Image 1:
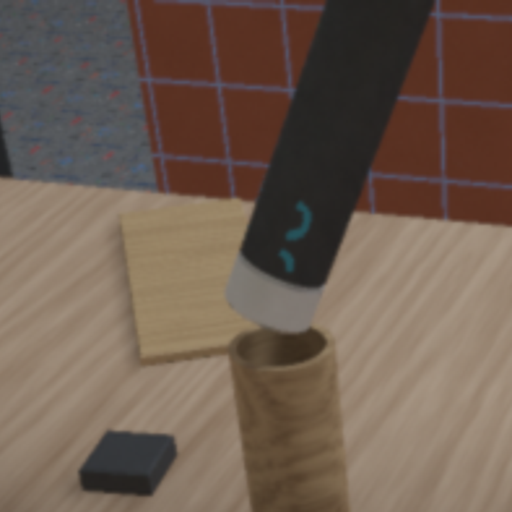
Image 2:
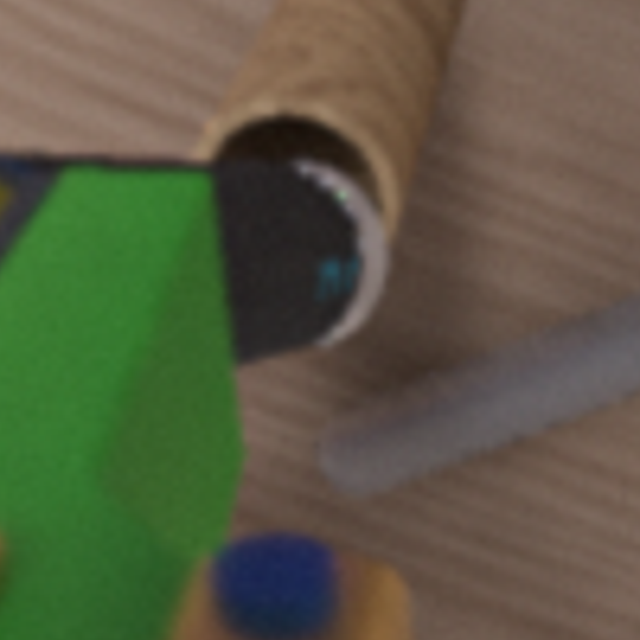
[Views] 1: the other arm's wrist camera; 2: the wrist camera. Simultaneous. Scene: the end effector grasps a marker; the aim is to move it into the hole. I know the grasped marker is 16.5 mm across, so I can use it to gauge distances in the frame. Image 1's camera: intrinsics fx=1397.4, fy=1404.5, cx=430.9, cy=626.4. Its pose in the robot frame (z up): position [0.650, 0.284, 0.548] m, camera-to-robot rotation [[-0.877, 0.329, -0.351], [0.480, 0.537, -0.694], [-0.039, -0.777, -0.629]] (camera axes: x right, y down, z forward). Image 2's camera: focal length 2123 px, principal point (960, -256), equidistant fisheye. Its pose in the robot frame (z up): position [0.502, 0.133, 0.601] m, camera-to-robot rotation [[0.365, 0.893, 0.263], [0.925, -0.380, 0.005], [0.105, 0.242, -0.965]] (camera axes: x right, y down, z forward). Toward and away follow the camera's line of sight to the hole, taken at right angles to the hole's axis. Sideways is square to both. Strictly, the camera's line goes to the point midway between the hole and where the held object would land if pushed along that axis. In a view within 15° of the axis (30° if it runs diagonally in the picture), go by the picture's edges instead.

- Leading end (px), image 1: (265, 313)
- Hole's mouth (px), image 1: (281, 345)
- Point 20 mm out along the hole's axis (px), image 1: (269, 243)
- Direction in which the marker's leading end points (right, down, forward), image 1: [-0.39, 0.78, 0.49]
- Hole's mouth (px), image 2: (293, 196)
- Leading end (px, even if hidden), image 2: (300, 254)
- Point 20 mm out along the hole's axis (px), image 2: (250, 300)
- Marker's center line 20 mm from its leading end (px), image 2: (235, 262)
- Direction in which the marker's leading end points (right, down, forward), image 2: [-0.04, 0.20, 0.98]
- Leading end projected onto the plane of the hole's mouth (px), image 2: (314, 217)
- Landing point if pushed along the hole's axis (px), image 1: (270, 350)
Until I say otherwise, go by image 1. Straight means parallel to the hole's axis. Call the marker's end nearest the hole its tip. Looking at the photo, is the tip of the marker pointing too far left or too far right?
It's pointing too far left.
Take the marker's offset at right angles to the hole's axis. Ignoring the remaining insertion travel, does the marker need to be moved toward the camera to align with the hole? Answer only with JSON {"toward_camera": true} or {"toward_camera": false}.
{"toward_camera": false}
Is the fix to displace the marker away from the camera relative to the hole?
Yes
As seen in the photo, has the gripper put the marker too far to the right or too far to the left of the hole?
It has put it too far to the left.
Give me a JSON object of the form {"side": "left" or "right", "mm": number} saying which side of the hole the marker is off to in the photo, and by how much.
{"side": "left", "mm": 2.2}
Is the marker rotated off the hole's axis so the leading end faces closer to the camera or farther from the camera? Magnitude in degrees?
Closer, 3°
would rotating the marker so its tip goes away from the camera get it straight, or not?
yes
